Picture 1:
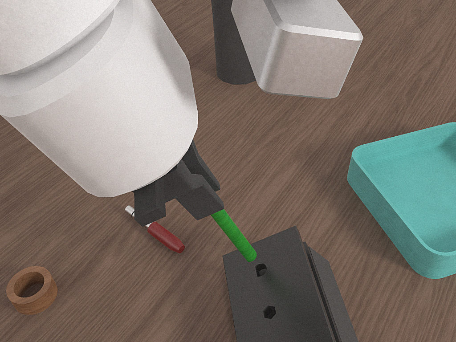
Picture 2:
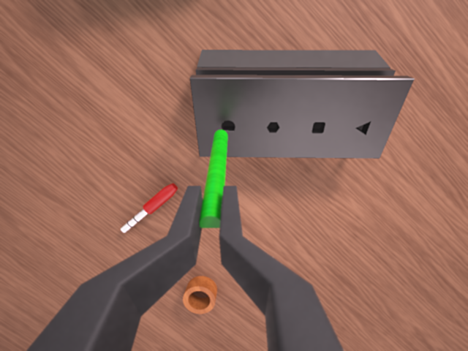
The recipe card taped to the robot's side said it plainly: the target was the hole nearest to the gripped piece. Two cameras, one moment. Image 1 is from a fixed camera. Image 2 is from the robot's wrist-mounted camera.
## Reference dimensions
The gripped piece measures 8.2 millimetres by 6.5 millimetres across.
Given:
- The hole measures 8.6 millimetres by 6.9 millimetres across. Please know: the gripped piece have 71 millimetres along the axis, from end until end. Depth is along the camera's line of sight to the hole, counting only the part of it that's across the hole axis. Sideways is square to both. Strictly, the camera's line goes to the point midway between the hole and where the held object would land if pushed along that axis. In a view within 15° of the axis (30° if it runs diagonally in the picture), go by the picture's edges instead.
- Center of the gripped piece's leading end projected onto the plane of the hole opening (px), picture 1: x=257, y=264
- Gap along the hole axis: 11 mm
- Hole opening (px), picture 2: x=228, y=127
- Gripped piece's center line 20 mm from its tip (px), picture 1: x=237, y=239
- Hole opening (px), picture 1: x=259, y=269
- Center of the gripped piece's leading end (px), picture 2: x=221, y=135

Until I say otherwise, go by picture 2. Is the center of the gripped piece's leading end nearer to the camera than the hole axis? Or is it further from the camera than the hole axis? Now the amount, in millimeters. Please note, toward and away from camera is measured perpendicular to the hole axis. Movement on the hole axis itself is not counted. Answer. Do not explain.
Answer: 1 mm further

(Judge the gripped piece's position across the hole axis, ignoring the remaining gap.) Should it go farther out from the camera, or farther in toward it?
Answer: Farther in toward the camera, 1 mm.
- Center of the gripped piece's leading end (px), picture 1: x=250, y=256
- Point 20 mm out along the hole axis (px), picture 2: x=226, y=142

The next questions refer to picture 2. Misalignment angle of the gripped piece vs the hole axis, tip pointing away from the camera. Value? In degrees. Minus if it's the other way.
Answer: 2

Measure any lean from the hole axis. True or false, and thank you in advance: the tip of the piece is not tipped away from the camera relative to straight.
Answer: False
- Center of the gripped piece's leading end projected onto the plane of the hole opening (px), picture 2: x=222, y=127
